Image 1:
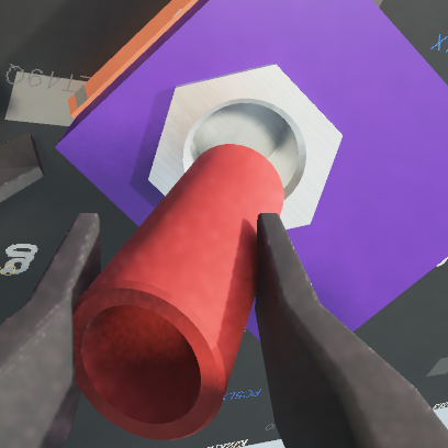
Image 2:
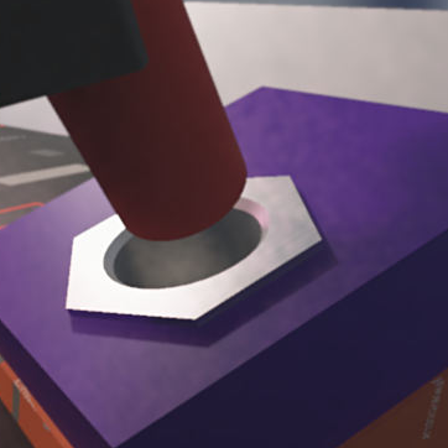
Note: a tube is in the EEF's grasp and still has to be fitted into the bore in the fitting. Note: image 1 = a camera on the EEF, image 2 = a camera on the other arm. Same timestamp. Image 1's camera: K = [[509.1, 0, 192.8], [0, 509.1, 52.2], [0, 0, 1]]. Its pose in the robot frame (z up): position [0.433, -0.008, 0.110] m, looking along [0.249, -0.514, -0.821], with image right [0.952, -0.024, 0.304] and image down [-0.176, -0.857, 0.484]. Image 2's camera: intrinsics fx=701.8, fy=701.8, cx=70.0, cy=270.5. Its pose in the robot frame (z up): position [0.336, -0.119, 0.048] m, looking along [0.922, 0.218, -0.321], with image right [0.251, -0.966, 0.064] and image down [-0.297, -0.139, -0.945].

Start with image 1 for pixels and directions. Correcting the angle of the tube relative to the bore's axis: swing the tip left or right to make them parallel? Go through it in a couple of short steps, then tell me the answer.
Tip at (234, 191)
50 mm back along its center line: (168, 311)
If it were straight, that would be at (258, 328)
The difference has a component of 85.7 px left
At about 5.93 px/mm, that's 85.7 / 5.93 = 14.5 mm
Its back end leans asin(14.5 / 50) = 17° that way, so its tip points right
So: Left
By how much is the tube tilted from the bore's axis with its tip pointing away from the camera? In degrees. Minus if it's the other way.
+5
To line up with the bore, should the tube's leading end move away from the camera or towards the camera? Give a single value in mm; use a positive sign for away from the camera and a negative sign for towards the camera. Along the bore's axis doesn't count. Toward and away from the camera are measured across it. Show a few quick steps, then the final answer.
Image 1: tip at (234, 191), bore at (244, 157)
Image 2: tip at (180, 189), bore at (182, 239)
Let g be the gap along the axis, d the offset away from image 1's camera, and s the offset to the right in image 1
s ≈ -4.6 mm
In image 1 it looks 7.7 mm out along the axis: 0.39 g + 0.92 d + 0.04 s = 7.7
In image 2 it looks 9.3 mm out along the axis: 0.88 g - 0.05 d + 0.48 s = 9.3
Solving: g = 13.2 mm, d = 3.0 mm
So: -3.0
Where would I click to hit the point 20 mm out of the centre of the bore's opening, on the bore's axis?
(252, 189)
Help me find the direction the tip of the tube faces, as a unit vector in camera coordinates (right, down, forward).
[0.30, -0.15, 0.94]
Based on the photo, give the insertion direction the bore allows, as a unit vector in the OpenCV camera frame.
[0.00, -0.19, 0.98]
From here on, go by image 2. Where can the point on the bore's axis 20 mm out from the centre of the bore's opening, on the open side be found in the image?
(155, 152)
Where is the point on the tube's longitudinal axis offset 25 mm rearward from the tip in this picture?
(130, 87)
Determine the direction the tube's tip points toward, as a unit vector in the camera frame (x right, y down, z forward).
[0.44, 0.60, 0.67]
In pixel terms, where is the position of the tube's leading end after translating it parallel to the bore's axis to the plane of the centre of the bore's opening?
(198, 246)
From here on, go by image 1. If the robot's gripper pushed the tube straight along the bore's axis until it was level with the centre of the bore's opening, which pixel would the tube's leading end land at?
(230, 170)
